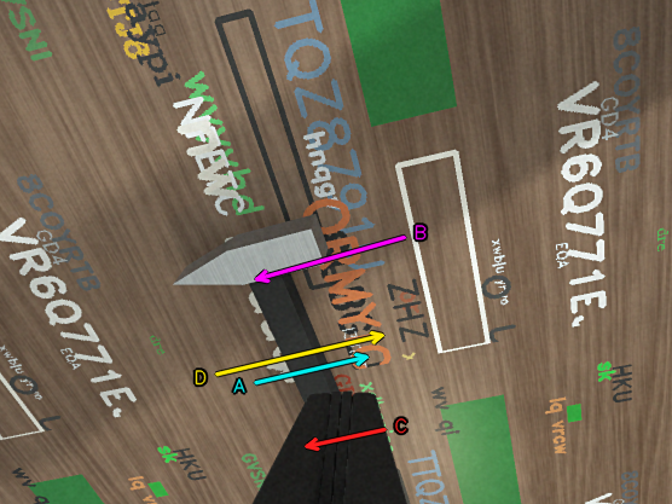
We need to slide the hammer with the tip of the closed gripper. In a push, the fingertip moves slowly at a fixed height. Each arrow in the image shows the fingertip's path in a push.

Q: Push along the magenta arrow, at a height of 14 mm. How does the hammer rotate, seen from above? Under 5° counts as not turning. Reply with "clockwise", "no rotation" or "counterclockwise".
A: no rotation
